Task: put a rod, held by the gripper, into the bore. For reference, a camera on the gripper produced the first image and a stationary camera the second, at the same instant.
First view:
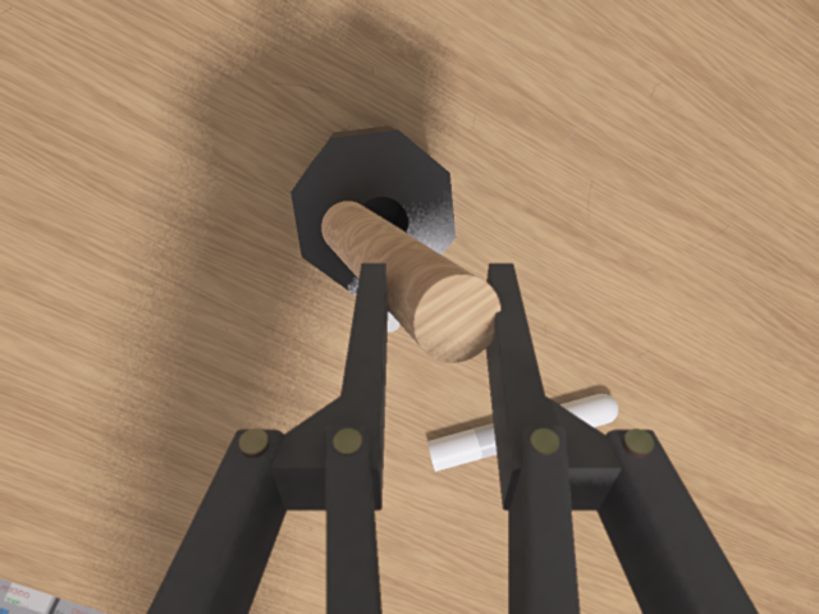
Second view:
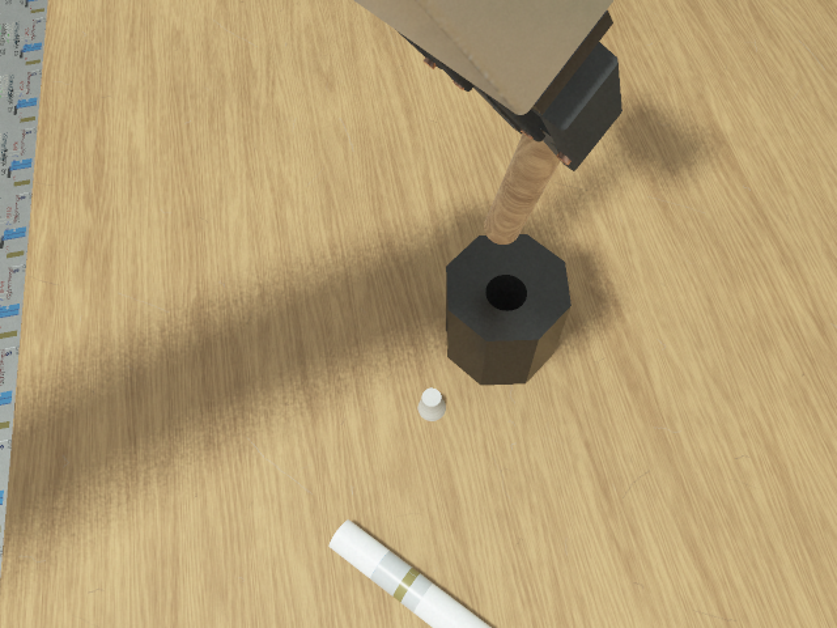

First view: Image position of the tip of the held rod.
x=347, y=227
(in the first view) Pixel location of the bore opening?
x=382, y=223
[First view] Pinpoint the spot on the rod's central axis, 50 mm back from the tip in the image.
x=385, y=258
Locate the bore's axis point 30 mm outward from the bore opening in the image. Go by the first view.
x=386, y=238
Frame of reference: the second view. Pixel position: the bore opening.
x=506, y=292
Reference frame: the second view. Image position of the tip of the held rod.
x=501, y=227
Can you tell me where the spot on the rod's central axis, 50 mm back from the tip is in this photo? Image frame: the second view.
x=527, y=176
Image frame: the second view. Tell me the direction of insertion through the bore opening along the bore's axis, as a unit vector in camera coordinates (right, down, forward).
[0.03, 0.45, 0.89]
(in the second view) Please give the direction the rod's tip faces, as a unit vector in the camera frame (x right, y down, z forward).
[-0.10, 0.31, 0.95]
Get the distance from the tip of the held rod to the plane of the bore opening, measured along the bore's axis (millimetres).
39.3 mm
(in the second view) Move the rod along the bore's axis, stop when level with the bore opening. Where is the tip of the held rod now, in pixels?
x=496, y=269
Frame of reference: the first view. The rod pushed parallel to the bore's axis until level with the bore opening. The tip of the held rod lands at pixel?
x=347, y=209
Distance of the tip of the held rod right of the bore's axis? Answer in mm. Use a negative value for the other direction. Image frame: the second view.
-7.2
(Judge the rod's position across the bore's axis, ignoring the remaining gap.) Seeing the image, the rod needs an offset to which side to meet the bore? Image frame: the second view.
The right
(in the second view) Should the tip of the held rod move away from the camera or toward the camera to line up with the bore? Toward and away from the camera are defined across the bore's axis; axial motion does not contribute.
toward
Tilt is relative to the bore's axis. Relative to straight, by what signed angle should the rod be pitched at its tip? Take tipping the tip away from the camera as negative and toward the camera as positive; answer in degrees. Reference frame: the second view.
+7°
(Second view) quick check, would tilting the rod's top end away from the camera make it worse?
no
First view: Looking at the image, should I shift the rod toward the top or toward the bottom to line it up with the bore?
Shift it toward the bottom of the image.
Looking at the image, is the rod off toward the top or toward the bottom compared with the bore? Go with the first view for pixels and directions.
It's off toward the top of the image.
